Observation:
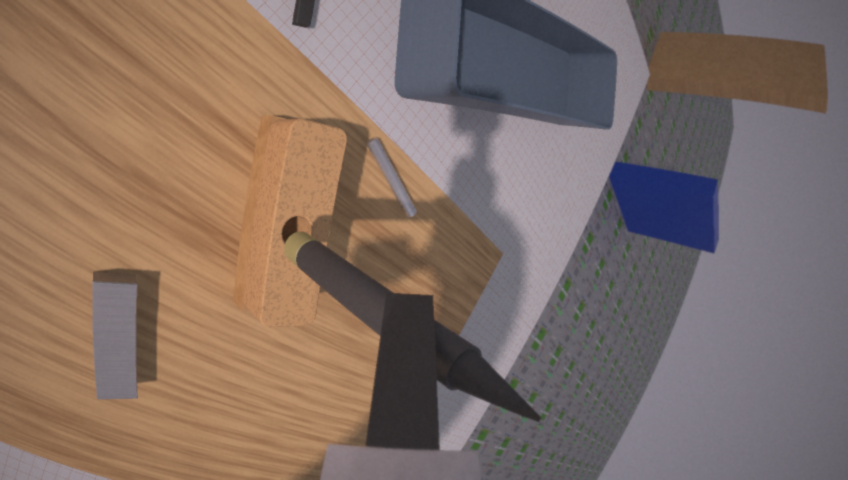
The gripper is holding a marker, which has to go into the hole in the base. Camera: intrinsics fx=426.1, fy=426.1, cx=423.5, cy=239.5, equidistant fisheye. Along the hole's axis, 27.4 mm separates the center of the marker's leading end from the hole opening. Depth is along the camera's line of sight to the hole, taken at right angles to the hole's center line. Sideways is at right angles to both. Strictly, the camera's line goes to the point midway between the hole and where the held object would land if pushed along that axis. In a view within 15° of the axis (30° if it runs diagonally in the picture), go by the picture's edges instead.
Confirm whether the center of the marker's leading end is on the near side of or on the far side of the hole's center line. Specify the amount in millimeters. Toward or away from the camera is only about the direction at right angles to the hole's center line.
Near side, 10.9 mm
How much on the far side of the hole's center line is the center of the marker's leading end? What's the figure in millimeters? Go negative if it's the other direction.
-10.9
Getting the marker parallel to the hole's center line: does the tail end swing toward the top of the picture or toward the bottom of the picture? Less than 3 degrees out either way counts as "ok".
Up
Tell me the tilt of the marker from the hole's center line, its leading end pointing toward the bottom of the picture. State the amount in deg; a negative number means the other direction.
-5
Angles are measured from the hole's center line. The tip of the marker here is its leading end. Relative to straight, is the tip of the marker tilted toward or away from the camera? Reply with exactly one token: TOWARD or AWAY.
TOWARD
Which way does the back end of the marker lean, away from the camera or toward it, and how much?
Away from the camera, 4 degrees.
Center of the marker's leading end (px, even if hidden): (298, 246)
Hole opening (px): (297, 232)
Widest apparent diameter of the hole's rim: 33 px
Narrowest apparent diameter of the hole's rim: 28 px
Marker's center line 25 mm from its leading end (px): (322, 265)
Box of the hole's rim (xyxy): [282, 216, 312, 248]
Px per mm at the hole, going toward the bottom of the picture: 1.8
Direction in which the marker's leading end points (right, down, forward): [-0.66, -0.33, 0.67]
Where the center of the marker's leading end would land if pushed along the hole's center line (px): (277, 234)
